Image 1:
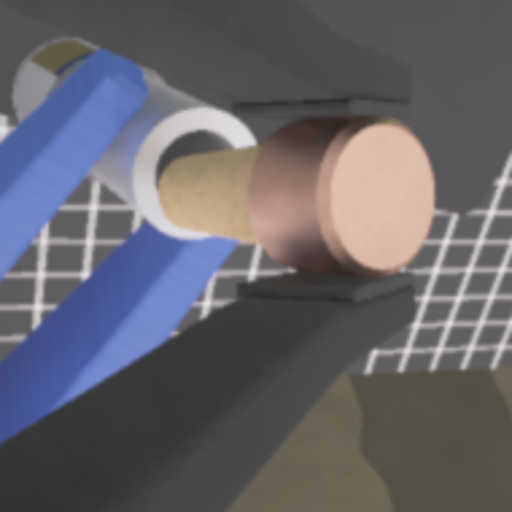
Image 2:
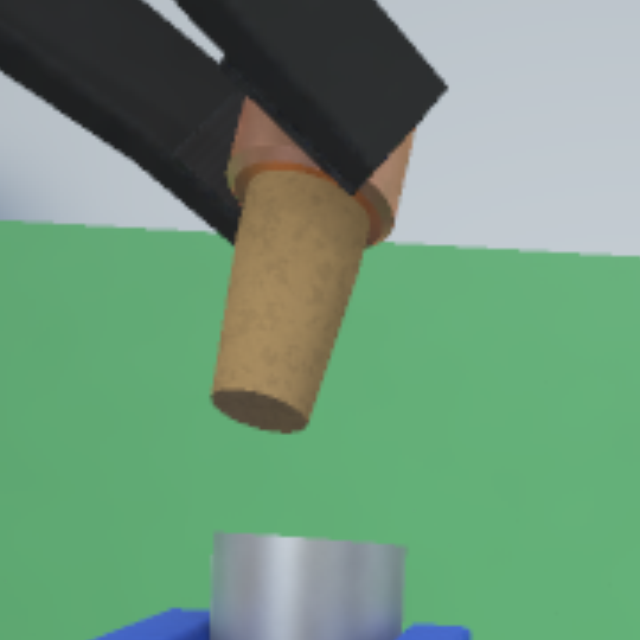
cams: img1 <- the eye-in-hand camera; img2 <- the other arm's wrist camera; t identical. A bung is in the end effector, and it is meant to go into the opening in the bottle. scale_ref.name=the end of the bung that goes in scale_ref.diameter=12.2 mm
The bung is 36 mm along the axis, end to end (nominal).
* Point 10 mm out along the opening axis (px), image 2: [316, 439]
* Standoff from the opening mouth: 12.1 mm

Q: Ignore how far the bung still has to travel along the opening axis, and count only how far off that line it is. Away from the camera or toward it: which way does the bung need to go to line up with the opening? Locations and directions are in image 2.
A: away

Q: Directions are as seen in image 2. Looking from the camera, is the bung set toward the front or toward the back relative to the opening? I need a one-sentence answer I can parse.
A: It is set toward the front.
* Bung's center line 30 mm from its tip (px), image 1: [346, 195]

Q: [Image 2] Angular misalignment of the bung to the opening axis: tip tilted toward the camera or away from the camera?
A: Toward

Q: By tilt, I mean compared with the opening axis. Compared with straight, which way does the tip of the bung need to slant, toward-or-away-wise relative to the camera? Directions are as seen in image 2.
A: Away from the camera
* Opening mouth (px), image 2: [312, 539]
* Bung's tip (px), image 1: [189, 192]
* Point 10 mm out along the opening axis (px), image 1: [225, 190]
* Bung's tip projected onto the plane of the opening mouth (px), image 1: [159, 172]
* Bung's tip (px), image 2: [259, 411]

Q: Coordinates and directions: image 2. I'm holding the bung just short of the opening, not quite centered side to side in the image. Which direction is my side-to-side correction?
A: Rightward.
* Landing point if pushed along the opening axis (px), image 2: [254, 535]
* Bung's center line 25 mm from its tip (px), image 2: [314, 190]
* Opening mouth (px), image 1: [199, 174]

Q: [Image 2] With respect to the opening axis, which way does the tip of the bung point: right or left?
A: Left

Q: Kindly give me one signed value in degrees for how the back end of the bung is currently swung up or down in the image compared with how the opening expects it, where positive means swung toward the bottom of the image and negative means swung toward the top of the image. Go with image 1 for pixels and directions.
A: -10.4°

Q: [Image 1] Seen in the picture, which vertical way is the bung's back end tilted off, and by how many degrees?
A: Up, 10.4°

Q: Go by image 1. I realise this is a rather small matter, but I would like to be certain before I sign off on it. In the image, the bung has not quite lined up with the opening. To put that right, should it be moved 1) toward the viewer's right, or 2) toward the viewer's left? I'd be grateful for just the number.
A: 1

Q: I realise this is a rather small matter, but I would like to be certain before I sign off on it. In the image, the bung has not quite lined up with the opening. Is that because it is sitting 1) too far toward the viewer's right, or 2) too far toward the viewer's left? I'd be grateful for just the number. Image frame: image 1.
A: 2
